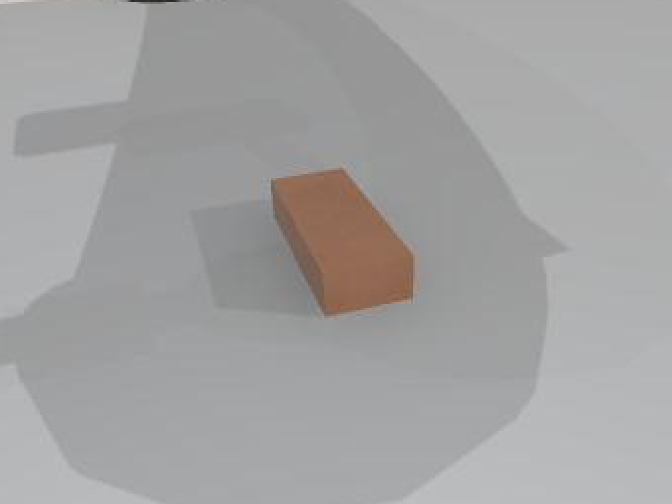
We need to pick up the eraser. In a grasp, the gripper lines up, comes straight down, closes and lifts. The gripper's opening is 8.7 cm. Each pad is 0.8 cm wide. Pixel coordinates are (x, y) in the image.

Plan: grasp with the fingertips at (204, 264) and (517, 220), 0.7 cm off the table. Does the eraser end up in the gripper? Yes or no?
Yes
